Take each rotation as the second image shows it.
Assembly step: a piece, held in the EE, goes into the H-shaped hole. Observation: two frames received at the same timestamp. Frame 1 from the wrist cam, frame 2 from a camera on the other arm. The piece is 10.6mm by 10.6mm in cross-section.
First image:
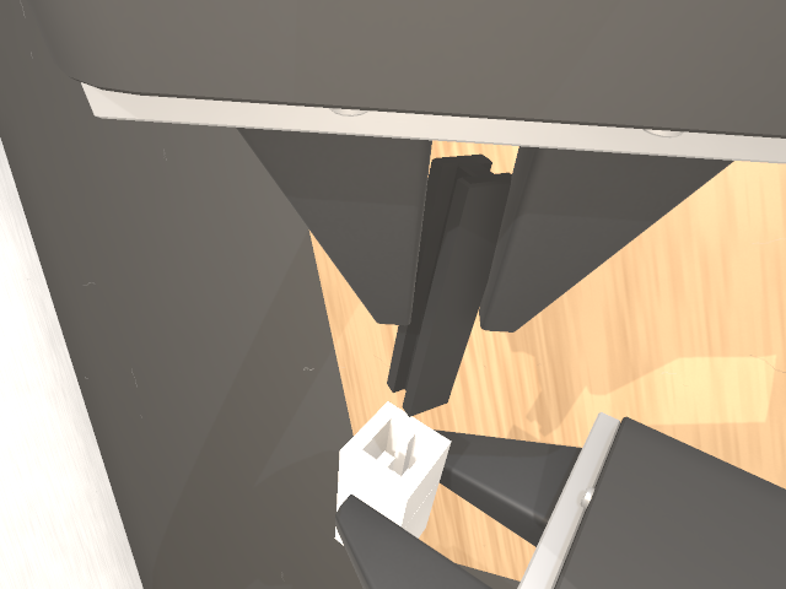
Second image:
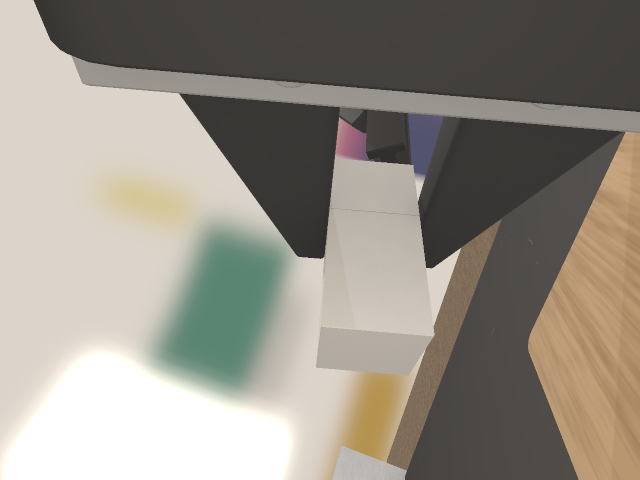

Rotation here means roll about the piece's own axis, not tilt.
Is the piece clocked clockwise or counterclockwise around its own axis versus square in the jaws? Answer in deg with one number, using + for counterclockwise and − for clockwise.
-31

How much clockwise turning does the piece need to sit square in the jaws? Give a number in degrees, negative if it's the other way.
-31
